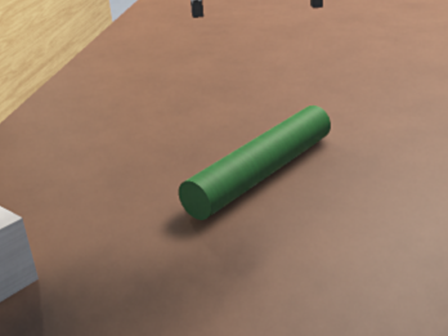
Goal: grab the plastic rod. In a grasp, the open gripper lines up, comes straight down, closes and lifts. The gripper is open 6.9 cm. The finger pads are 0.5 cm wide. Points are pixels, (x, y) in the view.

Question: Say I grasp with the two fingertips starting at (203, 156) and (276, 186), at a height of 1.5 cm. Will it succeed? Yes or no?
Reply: Yes
